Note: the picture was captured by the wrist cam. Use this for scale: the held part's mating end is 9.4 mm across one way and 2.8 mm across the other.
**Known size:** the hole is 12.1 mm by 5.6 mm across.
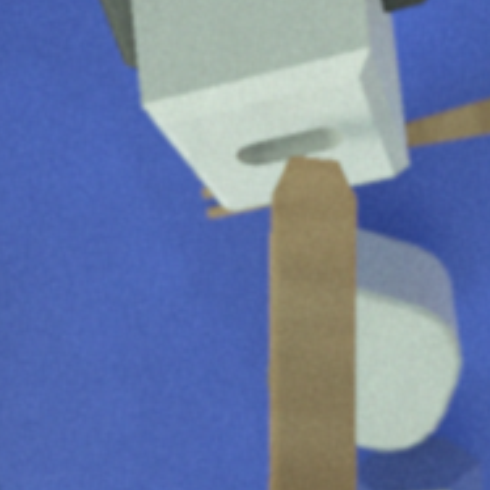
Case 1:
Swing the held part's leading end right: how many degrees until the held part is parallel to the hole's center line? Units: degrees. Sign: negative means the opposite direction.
-6
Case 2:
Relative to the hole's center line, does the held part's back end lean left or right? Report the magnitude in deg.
Left, 6°
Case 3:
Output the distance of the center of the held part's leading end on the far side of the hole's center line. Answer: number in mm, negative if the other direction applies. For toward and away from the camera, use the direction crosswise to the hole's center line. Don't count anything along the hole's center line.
-2.8
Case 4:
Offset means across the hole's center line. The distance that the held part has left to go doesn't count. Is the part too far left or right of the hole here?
right
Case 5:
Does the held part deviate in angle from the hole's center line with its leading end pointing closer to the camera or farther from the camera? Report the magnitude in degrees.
Closer, 1°
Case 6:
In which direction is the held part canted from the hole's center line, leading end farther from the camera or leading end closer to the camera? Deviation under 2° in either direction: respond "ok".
ok
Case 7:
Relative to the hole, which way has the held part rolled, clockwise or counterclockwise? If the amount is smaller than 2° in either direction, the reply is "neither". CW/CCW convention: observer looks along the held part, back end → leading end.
Clockwise
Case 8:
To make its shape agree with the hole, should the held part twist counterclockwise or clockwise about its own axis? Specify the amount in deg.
Counterclockwise, 26°
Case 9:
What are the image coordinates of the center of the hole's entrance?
(289, 147)
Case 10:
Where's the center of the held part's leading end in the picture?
(314, 161)
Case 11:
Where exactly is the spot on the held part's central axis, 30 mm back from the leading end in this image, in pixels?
(313, 440)
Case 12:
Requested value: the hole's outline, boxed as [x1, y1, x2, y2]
[236, 127, 343, 165]
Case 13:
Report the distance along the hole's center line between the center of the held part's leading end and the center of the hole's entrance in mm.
3.3 mm
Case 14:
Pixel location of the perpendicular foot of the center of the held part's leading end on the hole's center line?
(292, 176)
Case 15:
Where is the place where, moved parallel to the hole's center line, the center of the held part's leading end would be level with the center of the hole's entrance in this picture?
(310, 131)
